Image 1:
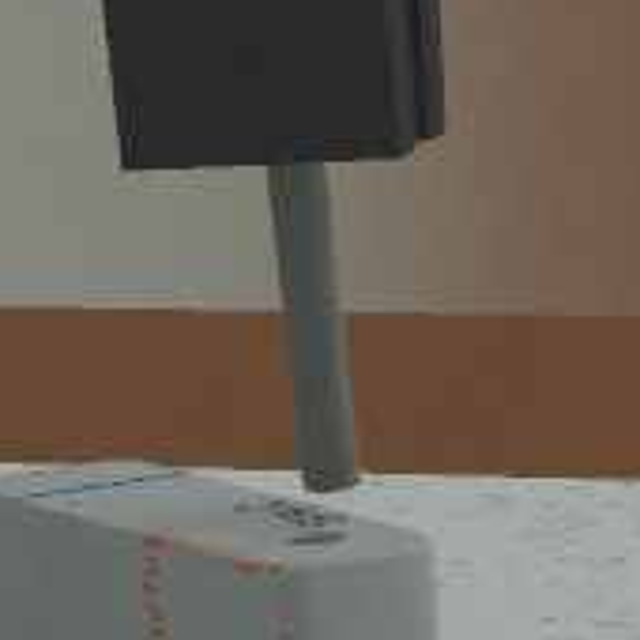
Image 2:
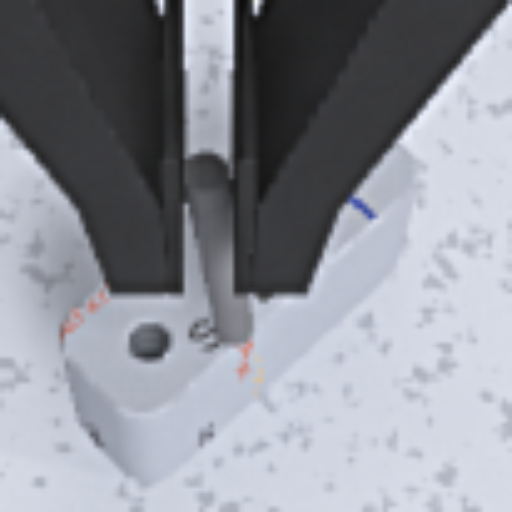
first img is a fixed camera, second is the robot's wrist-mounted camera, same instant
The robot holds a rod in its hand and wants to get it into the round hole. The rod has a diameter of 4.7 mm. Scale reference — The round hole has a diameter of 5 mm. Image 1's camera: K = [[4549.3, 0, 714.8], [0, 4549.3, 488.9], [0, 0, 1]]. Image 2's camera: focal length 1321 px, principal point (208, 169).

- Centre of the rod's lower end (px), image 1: (332, 484)
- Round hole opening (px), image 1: (309, 537)
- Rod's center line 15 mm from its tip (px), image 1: (311, 303)
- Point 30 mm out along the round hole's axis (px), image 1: (291, 155)
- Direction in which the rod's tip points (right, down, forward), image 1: [0.08, 0.96, 0.28]
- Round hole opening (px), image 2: (148, 339)
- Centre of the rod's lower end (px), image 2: (235, 328)
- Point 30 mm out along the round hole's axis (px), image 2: (137, 215)
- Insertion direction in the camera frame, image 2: [0.00, 0.53, 0.85]
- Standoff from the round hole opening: 2.3 mm
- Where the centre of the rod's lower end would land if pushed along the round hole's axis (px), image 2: (234, 336)
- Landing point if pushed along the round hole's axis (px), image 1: (333, 512)

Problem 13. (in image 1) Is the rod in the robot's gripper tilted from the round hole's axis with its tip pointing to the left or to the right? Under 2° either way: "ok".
Right

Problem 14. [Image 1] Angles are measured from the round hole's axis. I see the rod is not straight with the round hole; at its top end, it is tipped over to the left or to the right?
It is tipped to the left.

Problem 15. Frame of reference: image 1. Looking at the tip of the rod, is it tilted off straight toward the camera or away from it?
Away

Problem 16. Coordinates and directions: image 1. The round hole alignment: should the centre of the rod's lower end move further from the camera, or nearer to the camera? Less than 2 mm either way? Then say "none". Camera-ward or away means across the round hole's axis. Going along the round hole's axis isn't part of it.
Nearer

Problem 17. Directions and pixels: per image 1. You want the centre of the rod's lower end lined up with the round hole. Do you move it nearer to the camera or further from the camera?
Nearer

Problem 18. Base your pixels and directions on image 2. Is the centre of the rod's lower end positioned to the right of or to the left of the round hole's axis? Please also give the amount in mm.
10.4 mm right

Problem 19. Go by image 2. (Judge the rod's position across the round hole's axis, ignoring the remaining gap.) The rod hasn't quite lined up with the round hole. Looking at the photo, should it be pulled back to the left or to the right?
It should be pulled back to the left.
